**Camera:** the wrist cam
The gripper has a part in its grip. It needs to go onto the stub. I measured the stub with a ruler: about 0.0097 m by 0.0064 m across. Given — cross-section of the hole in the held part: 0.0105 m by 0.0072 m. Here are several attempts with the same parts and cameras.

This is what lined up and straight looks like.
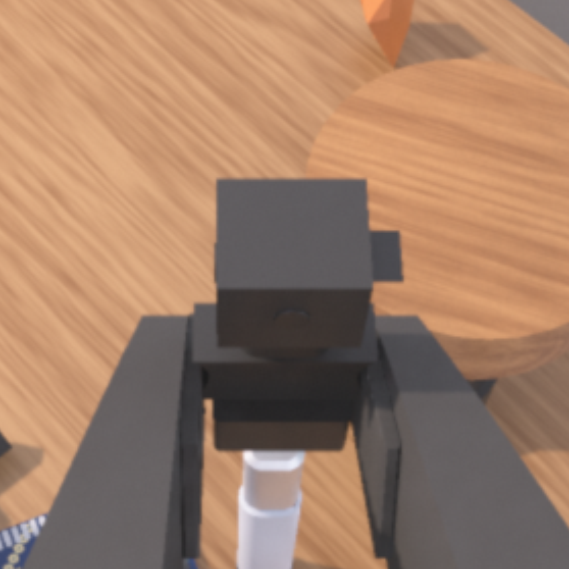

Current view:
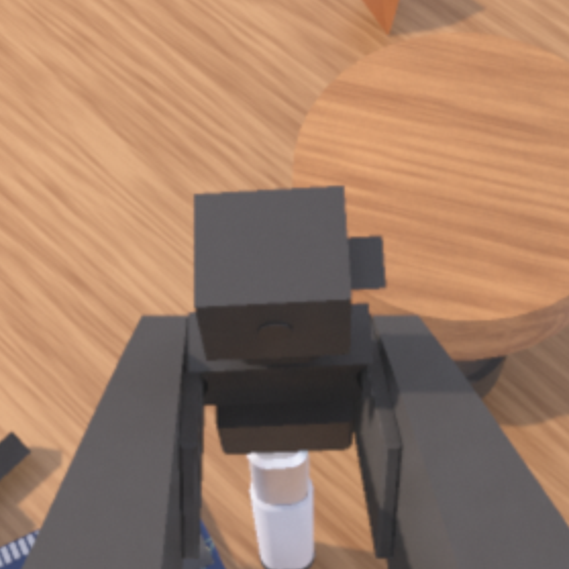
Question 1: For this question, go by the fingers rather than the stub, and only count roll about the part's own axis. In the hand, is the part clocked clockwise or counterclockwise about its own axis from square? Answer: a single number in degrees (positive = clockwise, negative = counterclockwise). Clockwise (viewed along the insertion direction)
-1

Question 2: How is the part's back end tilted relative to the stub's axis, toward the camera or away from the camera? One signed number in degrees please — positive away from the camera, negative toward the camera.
0

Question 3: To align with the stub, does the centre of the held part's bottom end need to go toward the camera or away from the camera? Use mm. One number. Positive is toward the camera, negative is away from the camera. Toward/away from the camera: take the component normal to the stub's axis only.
0.1

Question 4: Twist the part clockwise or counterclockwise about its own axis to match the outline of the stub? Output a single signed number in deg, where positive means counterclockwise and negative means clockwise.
2
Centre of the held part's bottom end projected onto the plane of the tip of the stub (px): (288, 445)

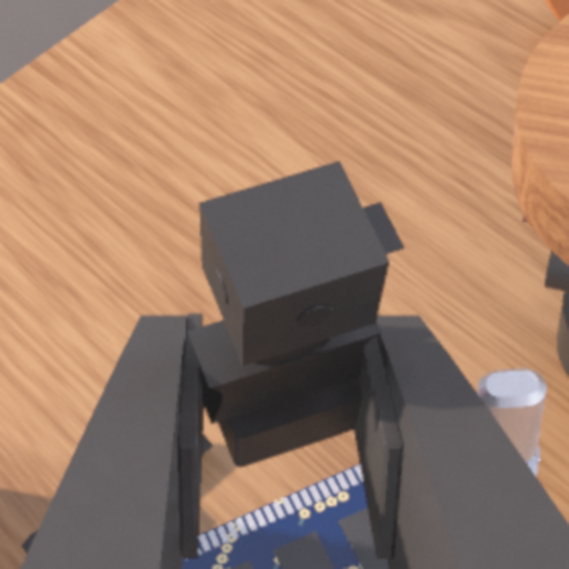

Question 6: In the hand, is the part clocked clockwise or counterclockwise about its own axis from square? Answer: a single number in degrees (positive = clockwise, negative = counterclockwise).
-20

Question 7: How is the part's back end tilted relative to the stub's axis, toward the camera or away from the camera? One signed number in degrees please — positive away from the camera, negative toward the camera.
-5

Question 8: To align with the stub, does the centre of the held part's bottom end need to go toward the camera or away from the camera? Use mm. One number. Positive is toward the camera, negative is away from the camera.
-2.6

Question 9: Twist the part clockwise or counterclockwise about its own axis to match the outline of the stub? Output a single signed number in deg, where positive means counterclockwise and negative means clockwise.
-20
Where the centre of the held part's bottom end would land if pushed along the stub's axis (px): (280, 410)

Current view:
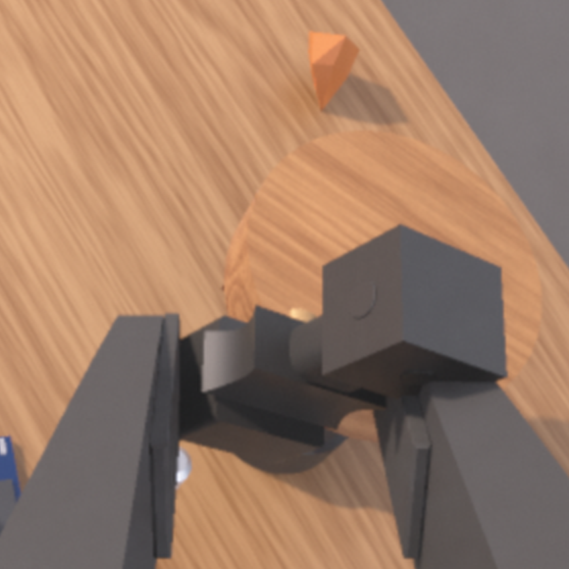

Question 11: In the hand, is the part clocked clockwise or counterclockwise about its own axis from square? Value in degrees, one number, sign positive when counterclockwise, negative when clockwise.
-2

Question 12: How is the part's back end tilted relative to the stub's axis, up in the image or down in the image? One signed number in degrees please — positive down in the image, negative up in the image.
3

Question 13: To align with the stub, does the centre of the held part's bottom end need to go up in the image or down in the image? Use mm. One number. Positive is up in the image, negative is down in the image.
-0.5

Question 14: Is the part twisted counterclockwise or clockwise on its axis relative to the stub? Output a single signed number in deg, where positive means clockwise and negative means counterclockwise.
-9
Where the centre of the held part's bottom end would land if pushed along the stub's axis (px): (185, 457)

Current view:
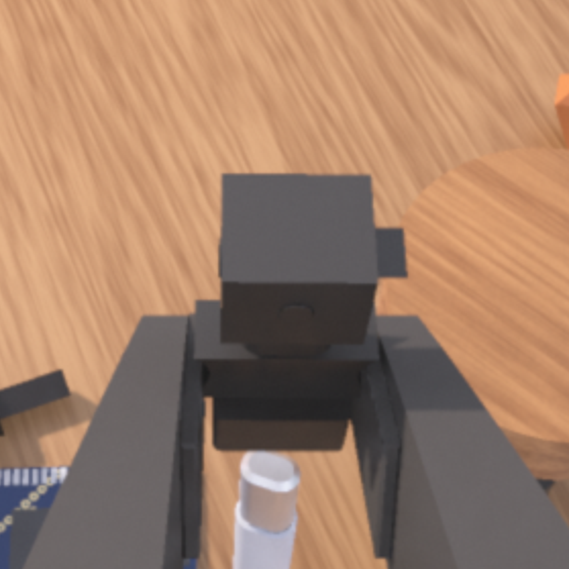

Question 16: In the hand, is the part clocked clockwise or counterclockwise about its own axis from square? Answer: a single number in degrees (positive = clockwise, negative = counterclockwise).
0

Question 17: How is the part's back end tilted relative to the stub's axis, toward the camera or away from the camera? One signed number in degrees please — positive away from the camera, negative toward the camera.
0

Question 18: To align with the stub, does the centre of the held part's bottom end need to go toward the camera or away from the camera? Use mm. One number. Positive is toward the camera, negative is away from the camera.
2.0

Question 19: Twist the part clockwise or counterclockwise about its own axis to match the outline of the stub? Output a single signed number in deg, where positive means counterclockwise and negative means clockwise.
-20
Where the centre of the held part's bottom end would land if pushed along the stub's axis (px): (272, 455)

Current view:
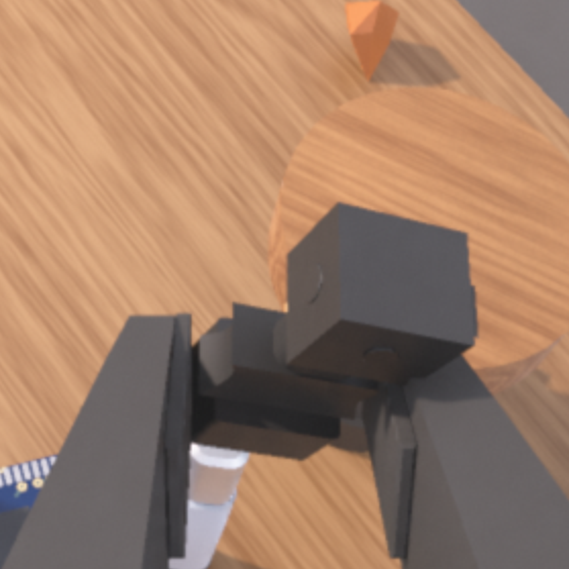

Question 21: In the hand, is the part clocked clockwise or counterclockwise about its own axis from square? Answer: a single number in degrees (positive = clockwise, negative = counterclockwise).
1

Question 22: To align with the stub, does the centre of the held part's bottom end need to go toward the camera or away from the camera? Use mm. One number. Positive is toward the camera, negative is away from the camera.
-0.5

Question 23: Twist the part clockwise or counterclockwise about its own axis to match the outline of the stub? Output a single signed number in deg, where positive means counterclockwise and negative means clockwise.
-5
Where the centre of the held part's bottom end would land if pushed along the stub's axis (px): (230, 452)

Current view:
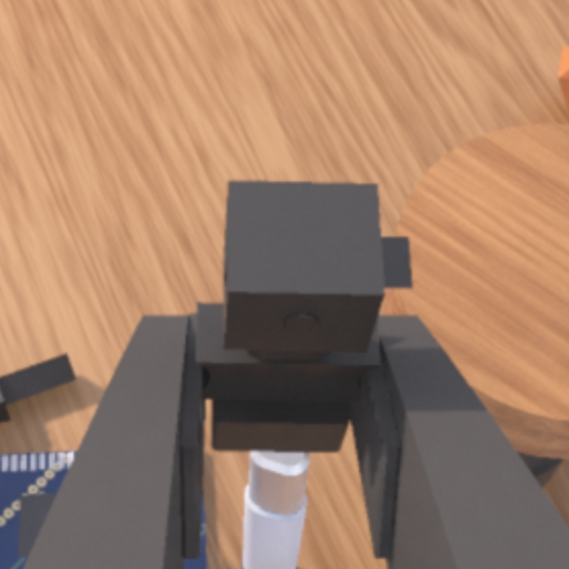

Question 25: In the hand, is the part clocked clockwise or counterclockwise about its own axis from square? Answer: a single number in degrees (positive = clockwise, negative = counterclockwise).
0

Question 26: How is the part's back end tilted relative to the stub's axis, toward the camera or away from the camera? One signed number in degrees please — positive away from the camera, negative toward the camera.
0

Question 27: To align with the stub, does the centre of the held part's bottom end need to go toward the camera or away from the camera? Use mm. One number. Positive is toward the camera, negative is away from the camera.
0.2

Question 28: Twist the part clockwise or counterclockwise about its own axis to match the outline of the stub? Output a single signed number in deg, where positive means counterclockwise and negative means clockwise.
-20
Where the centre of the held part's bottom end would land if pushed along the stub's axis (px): (271, 448)

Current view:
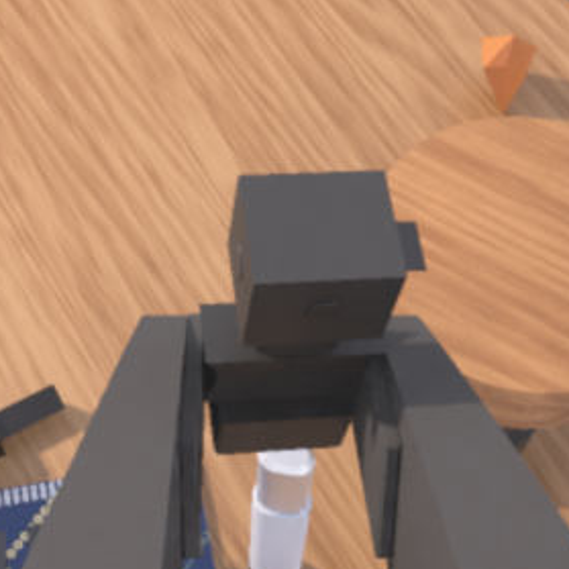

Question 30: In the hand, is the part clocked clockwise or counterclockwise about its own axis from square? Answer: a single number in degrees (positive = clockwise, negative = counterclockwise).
-7

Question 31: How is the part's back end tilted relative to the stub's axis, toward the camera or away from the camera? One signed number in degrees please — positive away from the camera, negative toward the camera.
2

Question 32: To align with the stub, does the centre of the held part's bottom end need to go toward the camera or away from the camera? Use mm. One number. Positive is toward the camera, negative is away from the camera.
-4.0

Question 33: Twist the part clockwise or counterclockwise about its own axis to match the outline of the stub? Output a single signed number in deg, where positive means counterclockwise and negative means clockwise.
-18
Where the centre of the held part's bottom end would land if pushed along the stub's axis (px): (267, 474)
